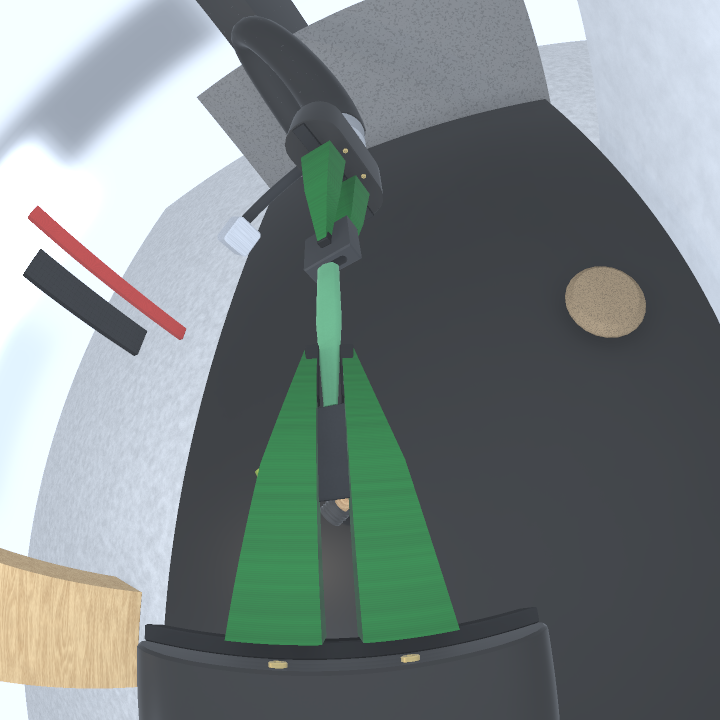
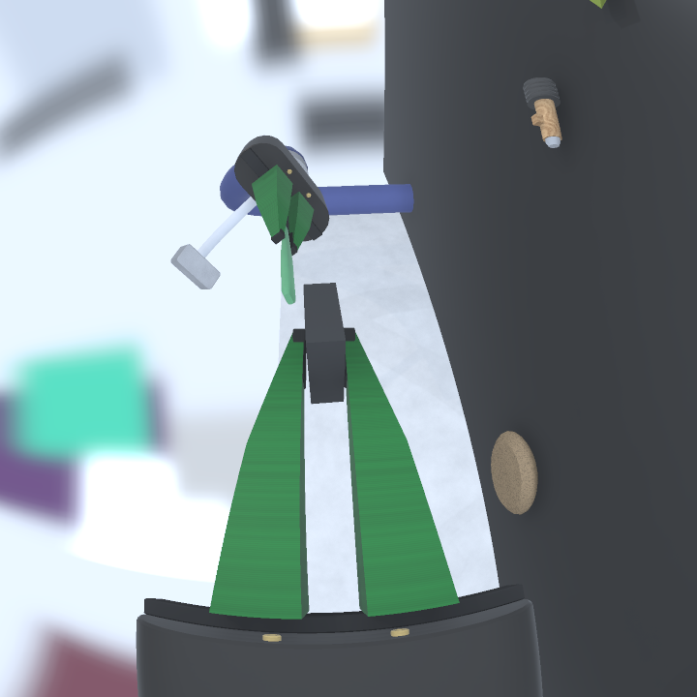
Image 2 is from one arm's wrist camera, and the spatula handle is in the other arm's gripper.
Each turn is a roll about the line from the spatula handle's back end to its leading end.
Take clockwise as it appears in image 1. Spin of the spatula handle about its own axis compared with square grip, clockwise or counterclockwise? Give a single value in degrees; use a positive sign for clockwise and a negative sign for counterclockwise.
-17
